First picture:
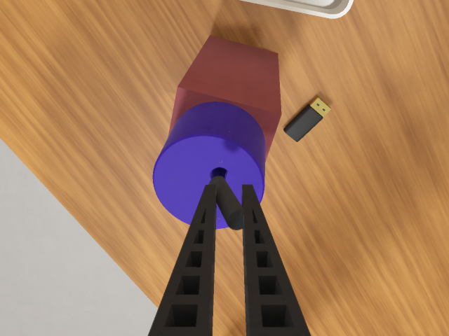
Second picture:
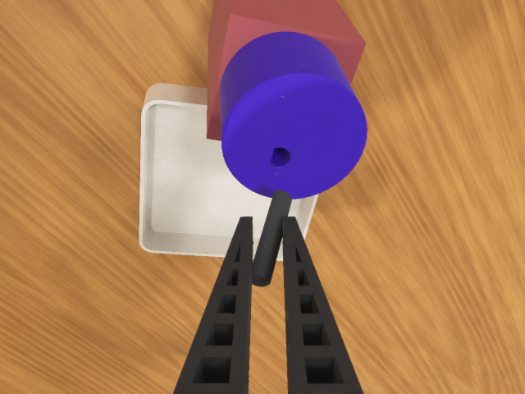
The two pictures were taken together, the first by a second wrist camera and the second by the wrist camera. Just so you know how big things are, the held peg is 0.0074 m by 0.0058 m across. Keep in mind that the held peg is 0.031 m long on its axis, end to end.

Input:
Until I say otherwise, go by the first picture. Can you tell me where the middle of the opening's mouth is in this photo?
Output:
[219, 175]
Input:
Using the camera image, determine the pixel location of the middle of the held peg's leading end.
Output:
[218, 184]
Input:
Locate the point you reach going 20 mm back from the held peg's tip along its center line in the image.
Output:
[229, 205]
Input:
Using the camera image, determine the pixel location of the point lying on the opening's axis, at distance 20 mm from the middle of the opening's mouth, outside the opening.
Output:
[214, 202]
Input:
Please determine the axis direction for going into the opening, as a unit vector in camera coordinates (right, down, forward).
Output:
[0.10, -0.49, 0.86]
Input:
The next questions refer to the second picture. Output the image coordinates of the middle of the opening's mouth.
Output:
[278, 157]
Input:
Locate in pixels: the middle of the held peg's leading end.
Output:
[280, 197]
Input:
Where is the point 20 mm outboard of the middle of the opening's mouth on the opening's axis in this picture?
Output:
[286, 194]
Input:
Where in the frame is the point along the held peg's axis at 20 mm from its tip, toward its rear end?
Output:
[266, 247]
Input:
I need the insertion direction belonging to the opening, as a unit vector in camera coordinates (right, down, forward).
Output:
[-0.08, -0.62, 0.78]
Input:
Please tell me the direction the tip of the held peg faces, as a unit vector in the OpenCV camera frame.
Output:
[0.23, -0.74, 0.63]
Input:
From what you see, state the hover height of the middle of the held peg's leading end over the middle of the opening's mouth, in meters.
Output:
0.0150
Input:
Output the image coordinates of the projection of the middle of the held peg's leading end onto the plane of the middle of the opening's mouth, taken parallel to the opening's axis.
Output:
[276, 170]
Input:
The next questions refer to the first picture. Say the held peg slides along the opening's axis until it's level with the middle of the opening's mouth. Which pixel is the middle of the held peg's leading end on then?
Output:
[222, 165]
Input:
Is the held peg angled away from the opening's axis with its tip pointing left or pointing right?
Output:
left
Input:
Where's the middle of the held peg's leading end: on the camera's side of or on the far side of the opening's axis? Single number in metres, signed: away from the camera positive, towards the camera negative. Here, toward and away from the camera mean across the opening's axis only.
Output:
-0.0051
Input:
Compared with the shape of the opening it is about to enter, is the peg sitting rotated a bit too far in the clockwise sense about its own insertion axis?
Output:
No
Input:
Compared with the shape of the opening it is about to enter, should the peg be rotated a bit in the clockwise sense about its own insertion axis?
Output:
Yes
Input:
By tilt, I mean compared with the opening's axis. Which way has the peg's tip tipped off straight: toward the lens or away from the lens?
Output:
Away from the lens, by 14.3°.
